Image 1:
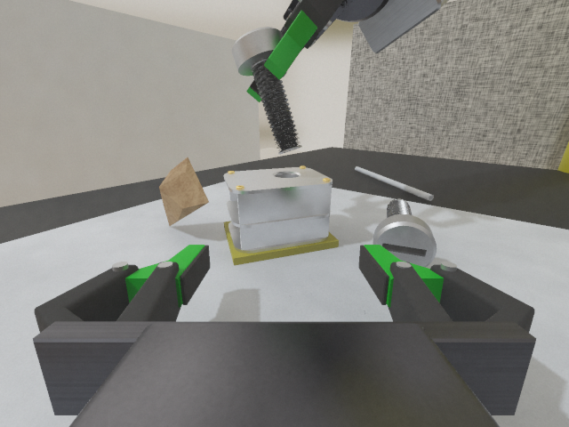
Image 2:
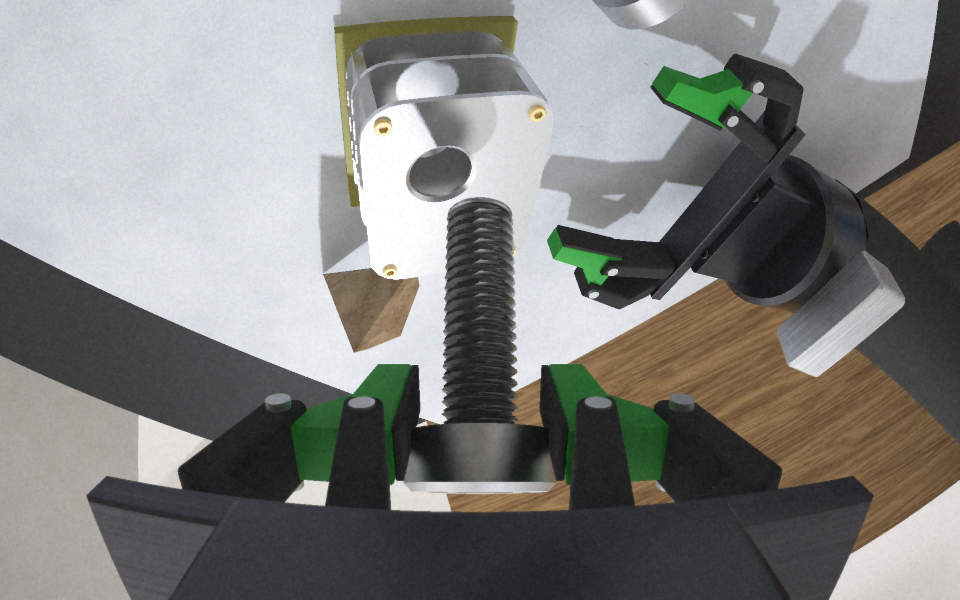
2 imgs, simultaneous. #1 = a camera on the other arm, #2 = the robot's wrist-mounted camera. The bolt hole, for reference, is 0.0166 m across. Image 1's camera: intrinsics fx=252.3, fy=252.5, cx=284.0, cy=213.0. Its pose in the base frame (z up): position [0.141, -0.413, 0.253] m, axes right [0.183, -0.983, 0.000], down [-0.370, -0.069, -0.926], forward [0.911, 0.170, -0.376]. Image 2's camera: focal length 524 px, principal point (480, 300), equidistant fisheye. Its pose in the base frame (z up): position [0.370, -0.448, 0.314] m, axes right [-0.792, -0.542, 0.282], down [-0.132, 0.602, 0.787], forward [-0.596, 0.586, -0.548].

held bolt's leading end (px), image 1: (290, 150)
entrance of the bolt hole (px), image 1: (286, 174)
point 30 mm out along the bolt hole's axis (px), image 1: (286, 126)
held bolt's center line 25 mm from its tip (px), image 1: (277, 110)
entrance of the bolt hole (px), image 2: (441, 175)
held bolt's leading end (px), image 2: (479, 213)
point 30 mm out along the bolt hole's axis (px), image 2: (473, 261)
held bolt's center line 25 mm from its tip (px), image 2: (479, 312)
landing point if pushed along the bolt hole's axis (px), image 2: (462, 171)
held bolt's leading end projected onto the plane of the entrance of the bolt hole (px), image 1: (290, 176)

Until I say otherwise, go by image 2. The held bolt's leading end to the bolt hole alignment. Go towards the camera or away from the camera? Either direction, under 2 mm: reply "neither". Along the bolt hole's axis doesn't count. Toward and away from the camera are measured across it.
neither

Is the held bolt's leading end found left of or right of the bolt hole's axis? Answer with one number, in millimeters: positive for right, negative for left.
5.3

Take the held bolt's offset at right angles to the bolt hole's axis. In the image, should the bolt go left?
Yes

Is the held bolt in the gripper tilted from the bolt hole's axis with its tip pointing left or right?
right

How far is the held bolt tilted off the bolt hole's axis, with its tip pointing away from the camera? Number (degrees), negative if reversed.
-9

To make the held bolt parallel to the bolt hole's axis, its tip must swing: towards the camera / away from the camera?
away

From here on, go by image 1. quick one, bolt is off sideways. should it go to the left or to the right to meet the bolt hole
to the left

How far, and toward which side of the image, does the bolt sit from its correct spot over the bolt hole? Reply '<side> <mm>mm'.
right 2.3mm

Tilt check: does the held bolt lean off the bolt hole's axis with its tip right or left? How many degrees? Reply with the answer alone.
18° right
